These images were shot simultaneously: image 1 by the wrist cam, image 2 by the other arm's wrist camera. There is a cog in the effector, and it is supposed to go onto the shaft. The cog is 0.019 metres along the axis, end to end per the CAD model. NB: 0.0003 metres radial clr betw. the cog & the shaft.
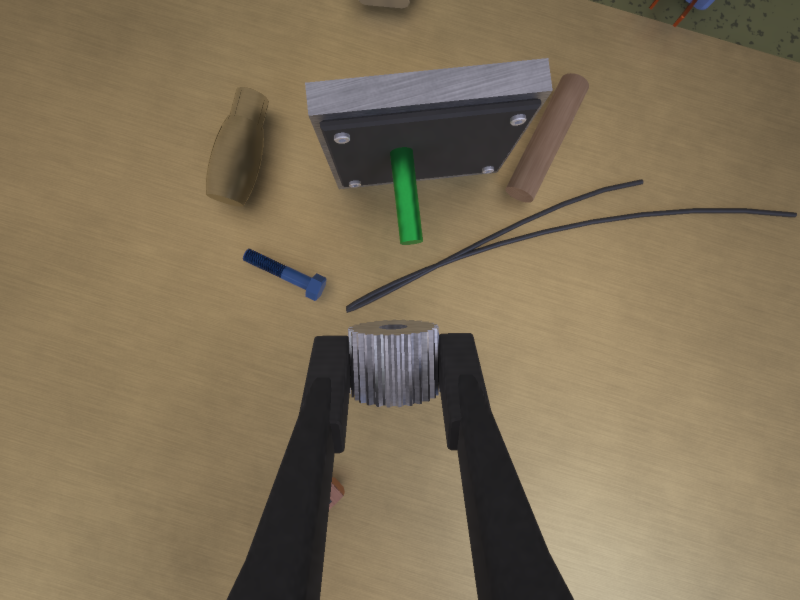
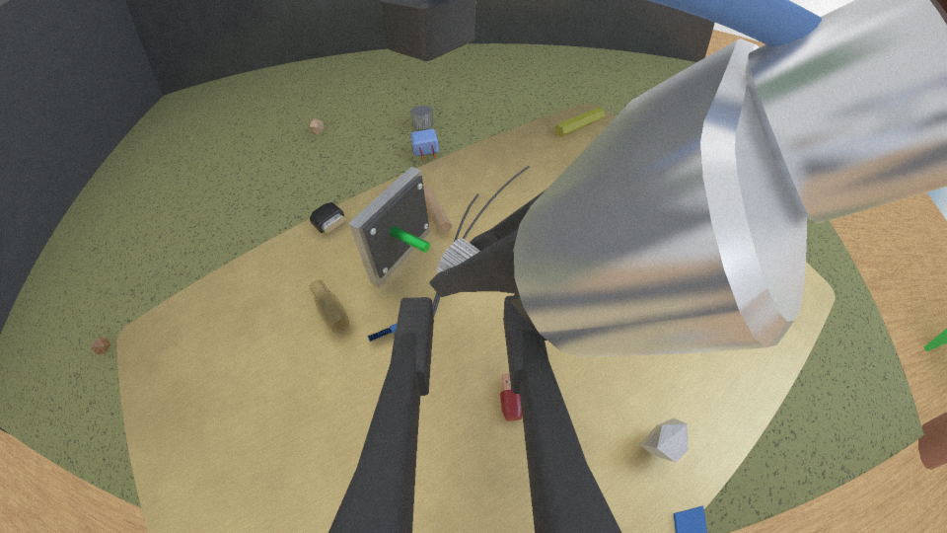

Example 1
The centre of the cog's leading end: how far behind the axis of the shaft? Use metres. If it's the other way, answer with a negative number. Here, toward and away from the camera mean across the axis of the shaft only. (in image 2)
-0.0201
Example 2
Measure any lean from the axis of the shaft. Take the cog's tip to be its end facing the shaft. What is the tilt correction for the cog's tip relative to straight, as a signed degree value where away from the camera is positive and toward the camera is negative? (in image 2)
+6°
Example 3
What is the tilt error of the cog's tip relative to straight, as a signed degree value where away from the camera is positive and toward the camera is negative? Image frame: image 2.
-6°
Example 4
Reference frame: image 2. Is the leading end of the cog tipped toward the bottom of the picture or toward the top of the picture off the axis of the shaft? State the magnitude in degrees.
Up, 9°
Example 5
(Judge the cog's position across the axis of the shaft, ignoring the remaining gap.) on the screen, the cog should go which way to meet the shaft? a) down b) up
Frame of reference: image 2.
a
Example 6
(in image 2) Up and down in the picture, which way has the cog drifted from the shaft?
Up
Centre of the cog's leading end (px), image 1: (393, 326)
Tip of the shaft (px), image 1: (411, 242)
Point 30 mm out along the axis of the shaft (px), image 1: (421, 332)
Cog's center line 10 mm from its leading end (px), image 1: (394, 360)
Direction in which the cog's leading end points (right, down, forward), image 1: [-0.03, -0.99, -0.11]
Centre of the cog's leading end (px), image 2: (450, 255)
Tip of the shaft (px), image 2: (427, 247)
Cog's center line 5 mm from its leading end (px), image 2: (456, 259)
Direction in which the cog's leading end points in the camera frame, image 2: [-0.79, -0.56, 0.24]
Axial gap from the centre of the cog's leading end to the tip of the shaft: 0.0271 m
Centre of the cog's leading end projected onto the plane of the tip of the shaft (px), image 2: (415, 238)
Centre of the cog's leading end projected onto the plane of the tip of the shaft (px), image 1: (383, 234)
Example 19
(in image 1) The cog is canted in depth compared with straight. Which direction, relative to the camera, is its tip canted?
Toward the camera
